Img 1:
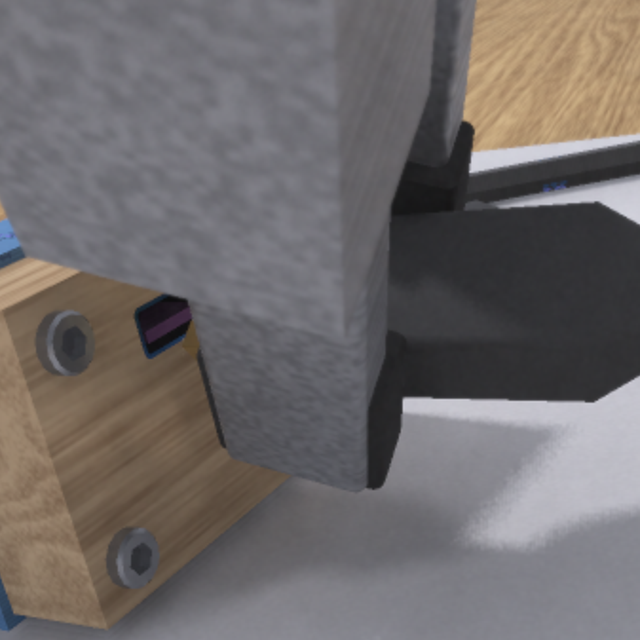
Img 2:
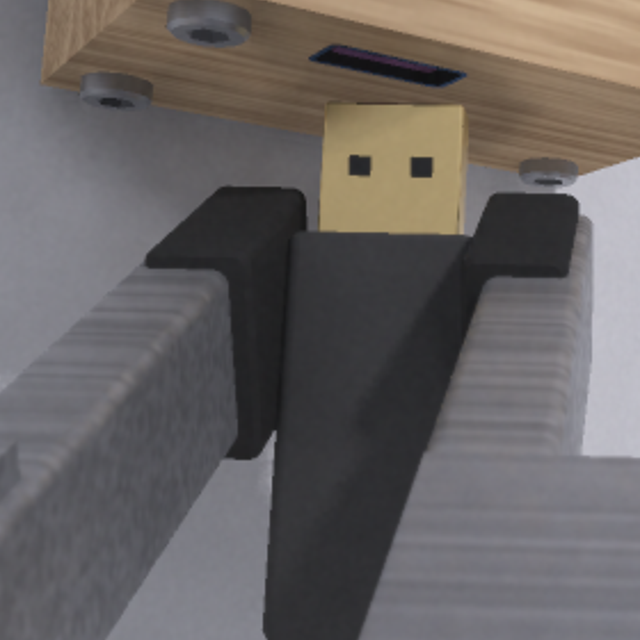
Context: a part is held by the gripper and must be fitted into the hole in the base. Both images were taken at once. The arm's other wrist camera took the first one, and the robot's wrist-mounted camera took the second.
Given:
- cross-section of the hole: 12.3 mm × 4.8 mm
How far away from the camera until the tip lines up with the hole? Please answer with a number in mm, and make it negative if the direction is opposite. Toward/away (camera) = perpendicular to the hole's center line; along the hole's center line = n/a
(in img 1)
-1.1

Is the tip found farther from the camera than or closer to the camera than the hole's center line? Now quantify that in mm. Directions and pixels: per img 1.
1.1 mm farther

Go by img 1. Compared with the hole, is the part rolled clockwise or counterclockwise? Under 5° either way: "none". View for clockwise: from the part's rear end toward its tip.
Counterclockwise

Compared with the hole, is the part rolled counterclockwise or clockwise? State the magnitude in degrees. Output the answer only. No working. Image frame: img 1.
36.0° counterclockwise
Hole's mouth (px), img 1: (177, 314)
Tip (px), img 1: (209, 310)
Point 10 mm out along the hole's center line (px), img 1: (250, 313)
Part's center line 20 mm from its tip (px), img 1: (365, 307)
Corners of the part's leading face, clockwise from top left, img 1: (216, 253), (238, 276), (202, 368), (179, 346)
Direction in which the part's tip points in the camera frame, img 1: [-0.85, -0.04, 0.53]
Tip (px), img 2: (398, 109)
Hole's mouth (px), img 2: (389, 66)
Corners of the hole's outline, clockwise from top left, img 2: (312, 59), (335, 45), (463, 74), (438, 86)
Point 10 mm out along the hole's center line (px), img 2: (382, 177)
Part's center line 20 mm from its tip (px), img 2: (386, 335)
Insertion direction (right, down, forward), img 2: [0.03, -0.98, 0.18]
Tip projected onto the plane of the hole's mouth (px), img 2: (400, 69)
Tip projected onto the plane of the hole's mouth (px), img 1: (184, 311)
